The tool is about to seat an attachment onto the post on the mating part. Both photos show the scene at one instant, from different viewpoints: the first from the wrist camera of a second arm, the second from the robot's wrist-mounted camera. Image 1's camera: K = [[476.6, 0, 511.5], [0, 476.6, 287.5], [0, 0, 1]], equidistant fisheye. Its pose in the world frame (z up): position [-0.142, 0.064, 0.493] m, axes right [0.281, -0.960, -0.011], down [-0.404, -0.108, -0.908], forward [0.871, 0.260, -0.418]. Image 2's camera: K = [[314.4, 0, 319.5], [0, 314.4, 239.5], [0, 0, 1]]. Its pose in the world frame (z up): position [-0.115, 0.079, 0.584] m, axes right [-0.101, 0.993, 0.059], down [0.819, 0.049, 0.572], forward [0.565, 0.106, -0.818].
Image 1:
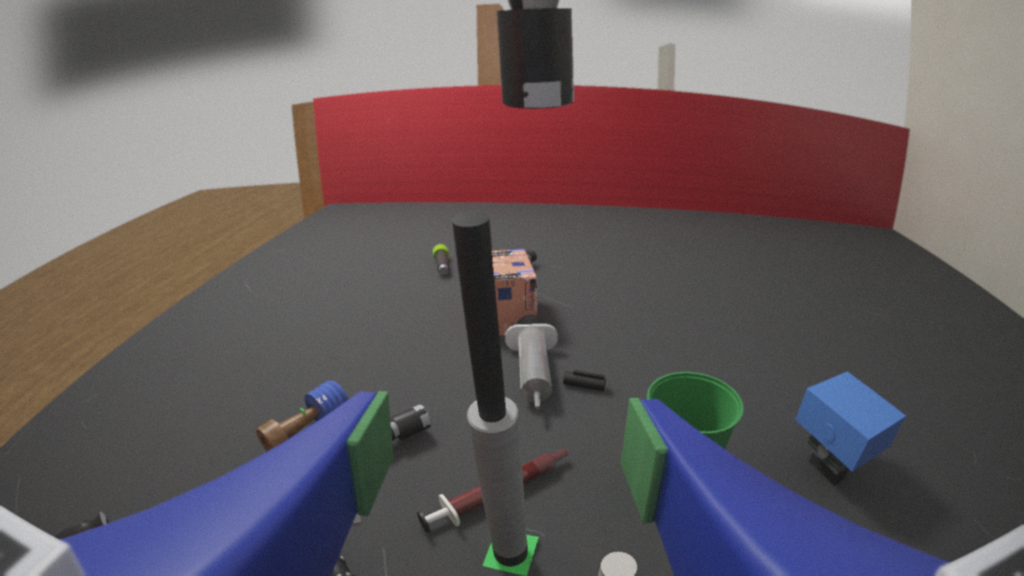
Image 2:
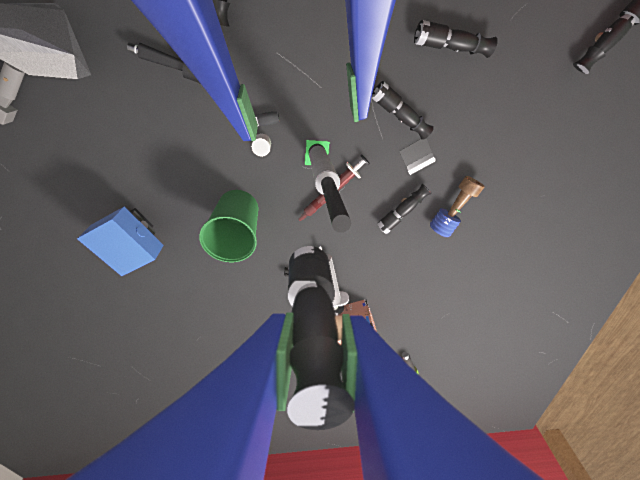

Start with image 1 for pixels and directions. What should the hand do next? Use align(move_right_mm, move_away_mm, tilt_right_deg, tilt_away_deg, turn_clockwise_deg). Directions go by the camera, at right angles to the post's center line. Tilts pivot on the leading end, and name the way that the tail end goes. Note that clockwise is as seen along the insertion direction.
align(-17.1, -1.1, 0, 0, 0)
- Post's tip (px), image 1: [470, 218]
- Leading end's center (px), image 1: [538, 101]
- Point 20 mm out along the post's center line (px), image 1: [462, 137]
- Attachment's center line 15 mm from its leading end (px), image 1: [535, 35]
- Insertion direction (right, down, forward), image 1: [0.05, 0.84, 0.55]
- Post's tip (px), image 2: [341, 223]
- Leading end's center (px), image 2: [309, 263]
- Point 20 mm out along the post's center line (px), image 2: [348, 243]
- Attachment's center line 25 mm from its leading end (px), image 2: [312, 302]
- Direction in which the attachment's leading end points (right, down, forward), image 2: [-0.07, -0.44, 0.89]
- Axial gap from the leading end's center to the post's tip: 26.8 mm
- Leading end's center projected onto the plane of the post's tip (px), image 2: [306, 234]
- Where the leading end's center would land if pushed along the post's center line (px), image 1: [541, 211]
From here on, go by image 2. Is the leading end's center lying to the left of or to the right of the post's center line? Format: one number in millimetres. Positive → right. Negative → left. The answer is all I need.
-17.1
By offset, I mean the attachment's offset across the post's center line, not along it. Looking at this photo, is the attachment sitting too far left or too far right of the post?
It's sitting too far left.
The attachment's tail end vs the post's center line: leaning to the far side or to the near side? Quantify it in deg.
0 degrees
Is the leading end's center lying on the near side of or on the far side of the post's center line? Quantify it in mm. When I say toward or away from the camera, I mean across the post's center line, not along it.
1.7 mm to the far side
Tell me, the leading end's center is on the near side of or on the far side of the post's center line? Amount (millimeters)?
1.7 mm to the far side
